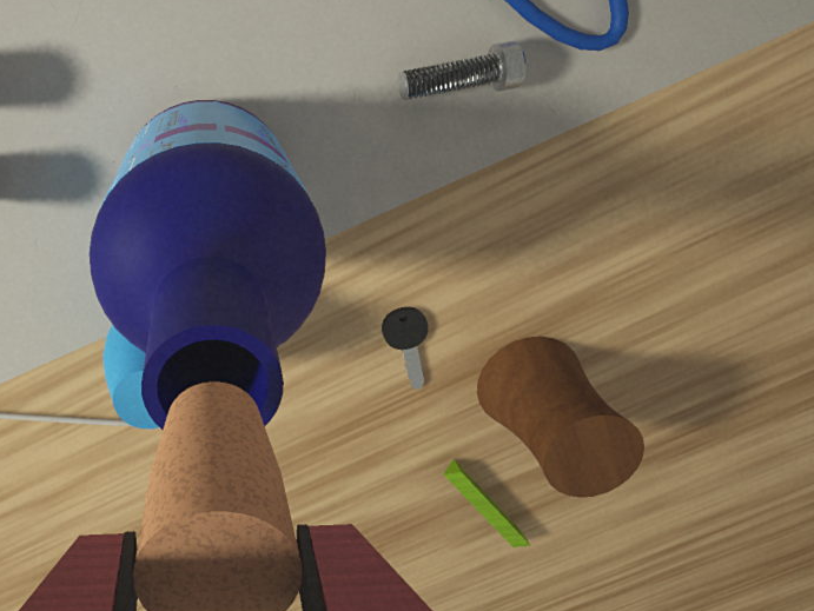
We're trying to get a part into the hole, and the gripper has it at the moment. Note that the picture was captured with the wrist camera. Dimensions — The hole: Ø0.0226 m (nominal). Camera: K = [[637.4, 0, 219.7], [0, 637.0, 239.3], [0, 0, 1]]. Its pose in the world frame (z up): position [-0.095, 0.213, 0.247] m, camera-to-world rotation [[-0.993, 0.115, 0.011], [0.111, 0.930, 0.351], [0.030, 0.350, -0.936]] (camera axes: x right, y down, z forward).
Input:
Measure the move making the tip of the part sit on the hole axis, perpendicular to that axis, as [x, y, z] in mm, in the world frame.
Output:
[0.0, 0.0, 0.0]
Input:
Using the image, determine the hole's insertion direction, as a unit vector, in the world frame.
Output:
[0.00, 0.00, -1.00]
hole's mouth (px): (212, 388)
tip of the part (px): (213, 421)
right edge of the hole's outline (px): (268, 386)
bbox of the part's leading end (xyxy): [167, 382, 260, 459]
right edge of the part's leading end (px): (260, 420)
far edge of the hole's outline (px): (214, 434)
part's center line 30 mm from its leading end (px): (217, 551)
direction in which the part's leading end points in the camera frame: [-0.03, -0.35, 0.94]
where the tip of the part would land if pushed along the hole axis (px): (212, 388)
